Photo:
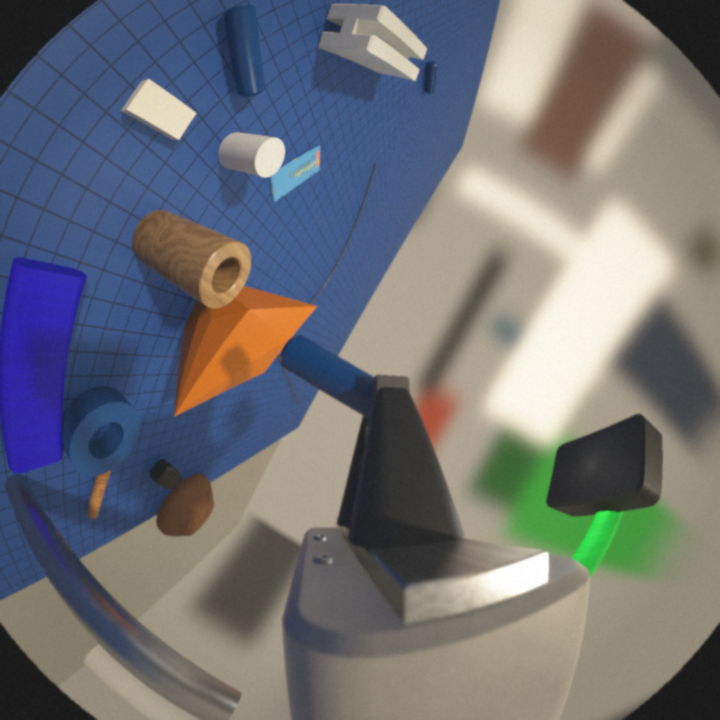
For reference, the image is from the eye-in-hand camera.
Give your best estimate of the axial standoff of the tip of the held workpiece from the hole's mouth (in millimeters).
32.1
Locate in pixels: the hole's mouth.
[227, 276]
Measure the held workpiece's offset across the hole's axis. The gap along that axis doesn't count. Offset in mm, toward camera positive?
-10.8 mm
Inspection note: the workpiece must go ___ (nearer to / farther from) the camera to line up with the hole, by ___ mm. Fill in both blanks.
Nearer to, 10.8 mm
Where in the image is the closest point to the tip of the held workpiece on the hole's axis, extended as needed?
[294, 313]
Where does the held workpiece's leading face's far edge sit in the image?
[291, 349]
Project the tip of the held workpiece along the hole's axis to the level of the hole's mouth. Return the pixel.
[226, 310]
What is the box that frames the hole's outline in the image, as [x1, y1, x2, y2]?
[212, 258, 241, 294]
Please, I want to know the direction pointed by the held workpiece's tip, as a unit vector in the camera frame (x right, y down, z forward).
[-0.86, -0.49, 0.11]
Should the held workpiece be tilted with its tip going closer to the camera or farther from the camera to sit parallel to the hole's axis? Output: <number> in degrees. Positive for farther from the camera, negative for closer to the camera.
0
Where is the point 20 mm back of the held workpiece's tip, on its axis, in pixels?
[334, 376]
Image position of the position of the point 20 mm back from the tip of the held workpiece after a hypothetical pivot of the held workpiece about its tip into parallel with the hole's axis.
[334, 376]
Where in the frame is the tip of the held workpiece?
[287, 348]
